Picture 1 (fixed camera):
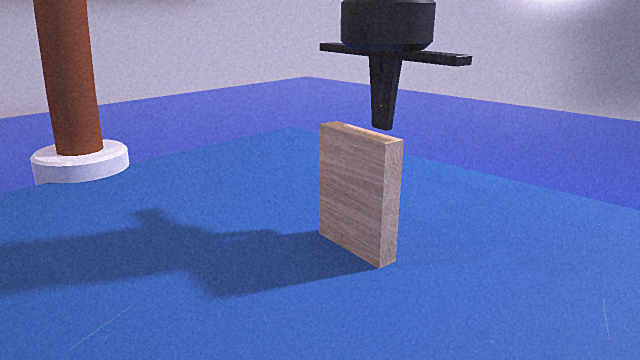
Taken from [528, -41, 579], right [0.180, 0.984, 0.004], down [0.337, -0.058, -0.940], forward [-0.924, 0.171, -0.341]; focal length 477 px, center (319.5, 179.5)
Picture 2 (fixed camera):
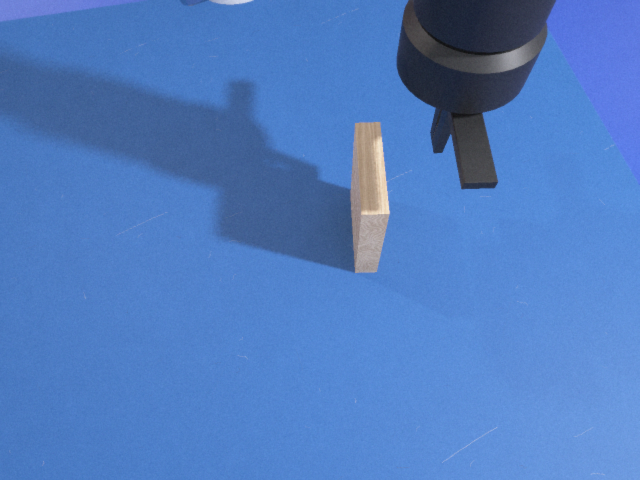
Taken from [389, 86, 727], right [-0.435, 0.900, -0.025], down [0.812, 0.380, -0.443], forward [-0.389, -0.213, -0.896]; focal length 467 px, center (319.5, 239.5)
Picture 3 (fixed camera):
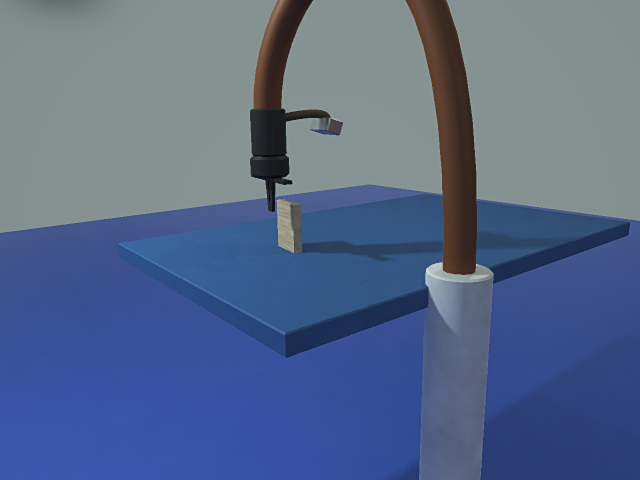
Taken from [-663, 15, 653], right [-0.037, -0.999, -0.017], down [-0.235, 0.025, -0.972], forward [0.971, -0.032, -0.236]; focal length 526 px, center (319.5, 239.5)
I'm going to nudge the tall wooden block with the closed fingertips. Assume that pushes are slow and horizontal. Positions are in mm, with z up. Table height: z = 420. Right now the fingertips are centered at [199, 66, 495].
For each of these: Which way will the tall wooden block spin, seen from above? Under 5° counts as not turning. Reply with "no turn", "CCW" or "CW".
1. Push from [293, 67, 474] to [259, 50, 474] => no turn
